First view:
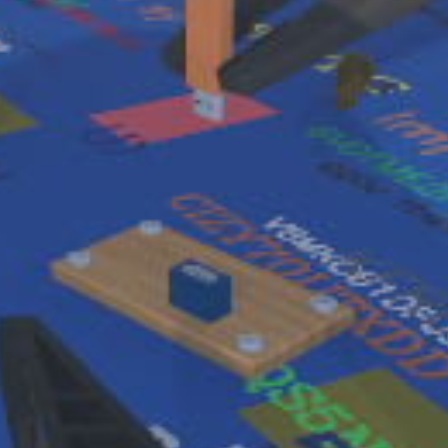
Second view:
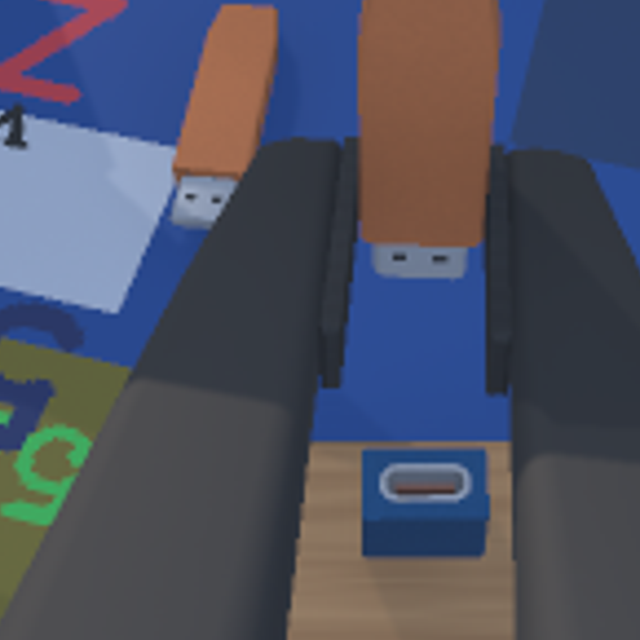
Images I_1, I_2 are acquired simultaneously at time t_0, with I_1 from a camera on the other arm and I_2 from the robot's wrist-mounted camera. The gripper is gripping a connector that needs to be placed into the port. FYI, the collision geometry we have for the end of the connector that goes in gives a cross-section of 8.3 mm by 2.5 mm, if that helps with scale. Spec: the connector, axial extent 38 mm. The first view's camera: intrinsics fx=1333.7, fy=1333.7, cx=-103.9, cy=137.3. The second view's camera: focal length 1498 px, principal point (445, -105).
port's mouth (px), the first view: (200, 273)
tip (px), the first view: (208, 115)
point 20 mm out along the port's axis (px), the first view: (201, 200)
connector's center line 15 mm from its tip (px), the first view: (209, 56)
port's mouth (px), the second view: (425, 482)
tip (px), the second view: (419, 267)
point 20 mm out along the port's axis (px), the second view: (430, 392)
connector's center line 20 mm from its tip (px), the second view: (425, 127)
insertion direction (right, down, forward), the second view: [-0.04, 0.73, 0.69]
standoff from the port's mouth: 42.8 mm
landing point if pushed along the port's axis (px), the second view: (410, 482)
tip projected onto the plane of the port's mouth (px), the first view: (205, 275)
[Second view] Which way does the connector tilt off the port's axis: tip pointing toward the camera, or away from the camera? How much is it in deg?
toward, 1°
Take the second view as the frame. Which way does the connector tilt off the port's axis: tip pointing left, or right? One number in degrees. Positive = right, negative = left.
0
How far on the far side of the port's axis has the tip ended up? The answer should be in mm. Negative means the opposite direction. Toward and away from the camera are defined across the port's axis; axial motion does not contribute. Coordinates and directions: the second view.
-0.1
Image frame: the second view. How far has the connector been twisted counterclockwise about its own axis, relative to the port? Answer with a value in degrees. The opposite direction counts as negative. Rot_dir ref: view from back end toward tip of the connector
-3
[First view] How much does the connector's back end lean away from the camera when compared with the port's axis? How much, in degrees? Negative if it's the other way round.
-1
